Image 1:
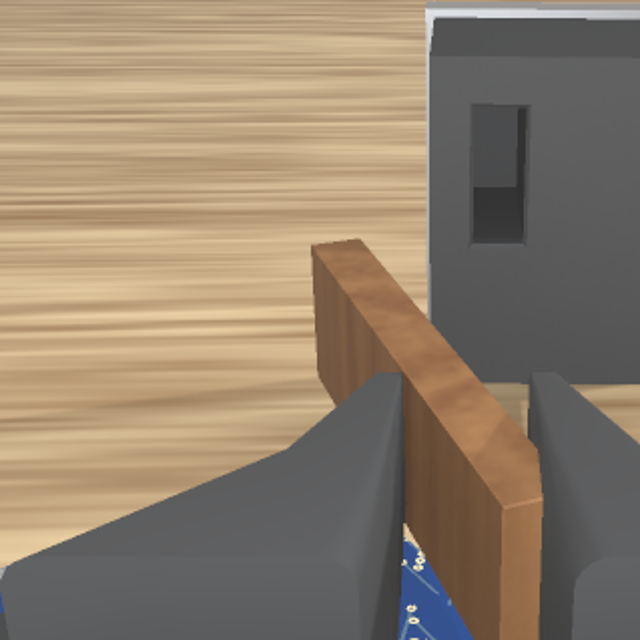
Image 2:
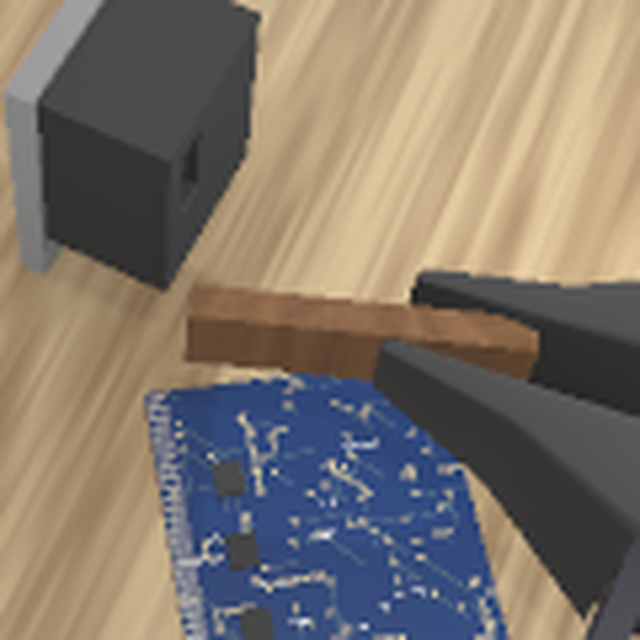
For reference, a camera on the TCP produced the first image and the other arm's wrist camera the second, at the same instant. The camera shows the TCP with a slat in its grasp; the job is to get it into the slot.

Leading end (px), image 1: (337, 307)
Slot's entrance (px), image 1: (499, 178)
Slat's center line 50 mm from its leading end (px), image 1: (489, 524)
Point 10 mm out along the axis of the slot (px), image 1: (501, 203)
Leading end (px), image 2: (187, 323)
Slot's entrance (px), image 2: (191, 172)
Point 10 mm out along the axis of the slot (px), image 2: (242, 194)
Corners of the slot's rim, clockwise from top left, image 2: (201, 129), (198, 185), (182, 213), (184, 157)
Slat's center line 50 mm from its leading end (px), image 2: (472, 352)
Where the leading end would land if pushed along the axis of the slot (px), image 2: (138, 300)
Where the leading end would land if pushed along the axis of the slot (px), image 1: (345, 277)
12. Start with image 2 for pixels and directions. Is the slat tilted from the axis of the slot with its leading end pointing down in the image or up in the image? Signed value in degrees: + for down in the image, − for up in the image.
19
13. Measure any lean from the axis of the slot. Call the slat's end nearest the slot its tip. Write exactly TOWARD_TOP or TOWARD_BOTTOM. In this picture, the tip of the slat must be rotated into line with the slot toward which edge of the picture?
TOWARD_TOP
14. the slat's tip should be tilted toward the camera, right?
no
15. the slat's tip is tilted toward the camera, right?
yes
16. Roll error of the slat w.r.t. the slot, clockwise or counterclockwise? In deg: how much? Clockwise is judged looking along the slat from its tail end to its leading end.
Counterclockwise, 1 deg
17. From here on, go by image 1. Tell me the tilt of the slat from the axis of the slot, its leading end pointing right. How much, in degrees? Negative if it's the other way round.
-22
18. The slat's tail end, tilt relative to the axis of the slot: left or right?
Right
